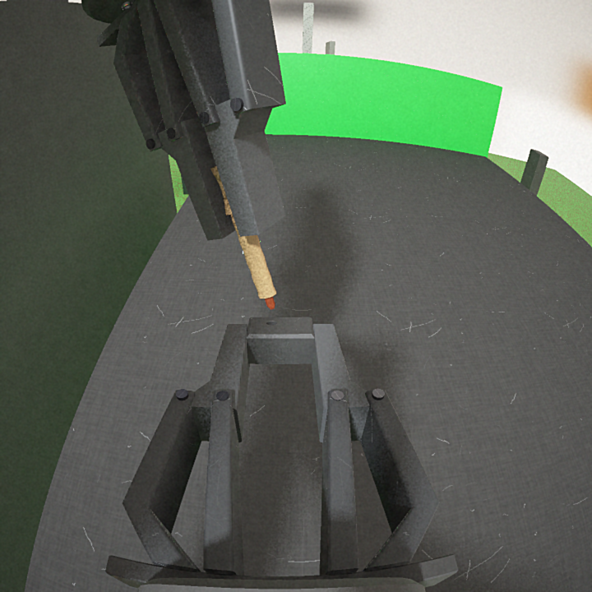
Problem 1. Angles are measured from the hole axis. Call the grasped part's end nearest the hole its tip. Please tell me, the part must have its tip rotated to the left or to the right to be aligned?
To the left.
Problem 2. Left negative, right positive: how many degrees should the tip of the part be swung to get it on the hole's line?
-16.0°
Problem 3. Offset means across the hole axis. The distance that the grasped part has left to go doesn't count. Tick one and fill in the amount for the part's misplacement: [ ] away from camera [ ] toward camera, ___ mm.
Away from camera, 6.3 mm
